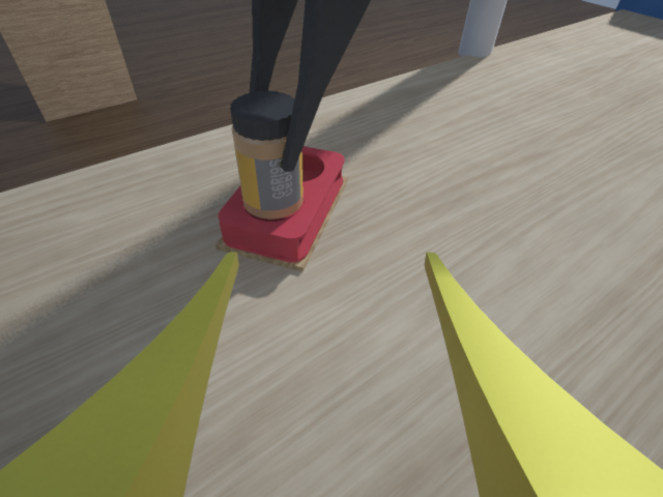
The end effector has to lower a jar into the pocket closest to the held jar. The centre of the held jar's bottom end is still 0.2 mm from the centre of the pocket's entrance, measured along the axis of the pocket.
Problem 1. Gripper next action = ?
It's lined up and straight, so slide it straight in.

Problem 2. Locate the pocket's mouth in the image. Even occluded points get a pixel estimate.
(273,201)

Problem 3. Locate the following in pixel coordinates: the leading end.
(273,201)

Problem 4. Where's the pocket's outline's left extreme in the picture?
(242,204)

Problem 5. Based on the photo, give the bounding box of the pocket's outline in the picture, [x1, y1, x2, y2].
[243, 183, 303, 221]

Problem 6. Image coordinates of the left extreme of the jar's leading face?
(246,203)

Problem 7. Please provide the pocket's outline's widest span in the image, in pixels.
61 px

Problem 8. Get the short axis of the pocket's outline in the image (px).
38 px

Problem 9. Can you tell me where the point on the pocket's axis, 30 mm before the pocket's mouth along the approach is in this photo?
(270,166)

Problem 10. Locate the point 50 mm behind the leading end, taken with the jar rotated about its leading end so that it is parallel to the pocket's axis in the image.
(267,139)

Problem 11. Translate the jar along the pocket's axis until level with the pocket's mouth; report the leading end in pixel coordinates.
(273,201)
